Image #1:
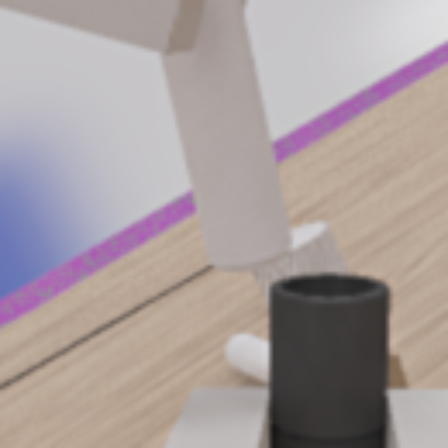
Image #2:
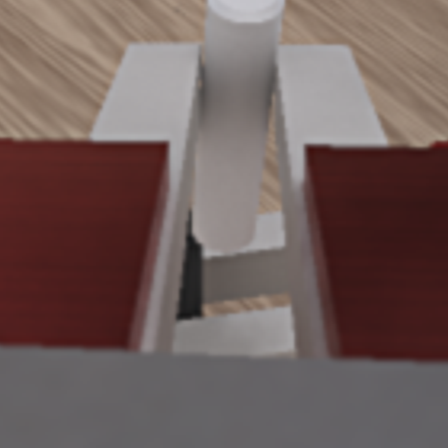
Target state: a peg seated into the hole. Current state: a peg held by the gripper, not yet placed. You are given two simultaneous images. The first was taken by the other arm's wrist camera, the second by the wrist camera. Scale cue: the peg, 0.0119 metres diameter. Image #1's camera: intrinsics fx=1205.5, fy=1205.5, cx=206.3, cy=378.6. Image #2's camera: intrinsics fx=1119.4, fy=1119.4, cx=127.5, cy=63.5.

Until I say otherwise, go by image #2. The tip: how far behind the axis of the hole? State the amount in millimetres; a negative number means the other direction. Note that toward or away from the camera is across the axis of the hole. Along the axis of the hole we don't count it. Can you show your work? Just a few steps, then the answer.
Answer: Image #2: tip at (222, 231), hole at (157, 227)
Image #1: tip at (253, 261), hole at (329, 285)
Let g be the gap along the axis, d the offset away from image #2's camera, and s the offset to the right in image #2
s ≈ 12.5 mm
In image #2 it looks -1.1 mm out along the axis: 0.79 g + 0.61 d - 0.02 s = -1.1
In image #1 it looks -10.5 mm across the axis (right is positive): 1.0 d - 0.1 s = -10.5
Solving: g = 6.1 mm, d = -9.2 mm
Answer: -9.2

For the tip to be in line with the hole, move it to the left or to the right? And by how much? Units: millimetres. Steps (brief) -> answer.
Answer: Tip at (222, 231), hole at (157, 227)
Gap along the axis ≈ 6.1 mm
Pushed straight in, it lands at (222, 257)
Its miss has a component of 65.0 px to the right
Scale that way ≈ 5.19 px/mm
Offset = 65.0 / 5.19 = 12.5 mm
Answer: left, 12.5 mm

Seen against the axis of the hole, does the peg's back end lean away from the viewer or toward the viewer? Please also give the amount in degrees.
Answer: toward, 11°

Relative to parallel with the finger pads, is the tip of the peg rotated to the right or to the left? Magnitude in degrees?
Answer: left, 4°

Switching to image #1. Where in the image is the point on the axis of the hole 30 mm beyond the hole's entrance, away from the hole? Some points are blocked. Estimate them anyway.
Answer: (331, 77)

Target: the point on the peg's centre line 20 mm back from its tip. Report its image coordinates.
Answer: (220, 118)

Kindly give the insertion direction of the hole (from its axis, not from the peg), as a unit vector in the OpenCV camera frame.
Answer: [0.02, 0.95, 0.30]

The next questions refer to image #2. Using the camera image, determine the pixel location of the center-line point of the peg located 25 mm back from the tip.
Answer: (232, 136)

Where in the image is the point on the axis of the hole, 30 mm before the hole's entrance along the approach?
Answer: (153, 96)

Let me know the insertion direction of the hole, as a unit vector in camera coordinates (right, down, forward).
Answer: [0.04, 0.87, 0.49]

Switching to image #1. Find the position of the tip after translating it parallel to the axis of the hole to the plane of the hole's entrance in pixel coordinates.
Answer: (253, 304)

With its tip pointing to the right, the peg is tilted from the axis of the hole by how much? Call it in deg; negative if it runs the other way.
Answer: 12

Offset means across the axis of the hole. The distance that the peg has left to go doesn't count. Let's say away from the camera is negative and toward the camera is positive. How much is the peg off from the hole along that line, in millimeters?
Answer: +11.2 mm

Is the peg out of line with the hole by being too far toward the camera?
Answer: Yes

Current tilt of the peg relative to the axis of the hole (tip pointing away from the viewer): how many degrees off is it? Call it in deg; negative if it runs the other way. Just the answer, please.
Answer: 2
